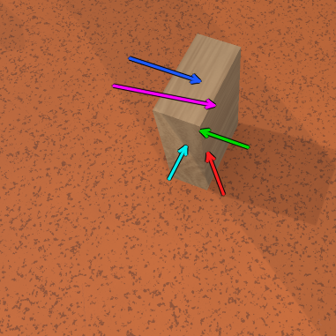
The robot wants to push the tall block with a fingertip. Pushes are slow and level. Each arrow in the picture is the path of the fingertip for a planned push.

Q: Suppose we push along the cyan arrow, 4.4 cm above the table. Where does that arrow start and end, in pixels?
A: From (169, 179) to (185, 146)

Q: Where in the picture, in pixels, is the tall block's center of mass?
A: (202, 118)

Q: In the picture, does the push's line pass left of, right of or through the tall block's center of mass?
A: Through it

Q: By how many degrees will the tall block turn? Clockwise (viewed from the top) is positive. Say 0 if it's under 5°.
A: 0
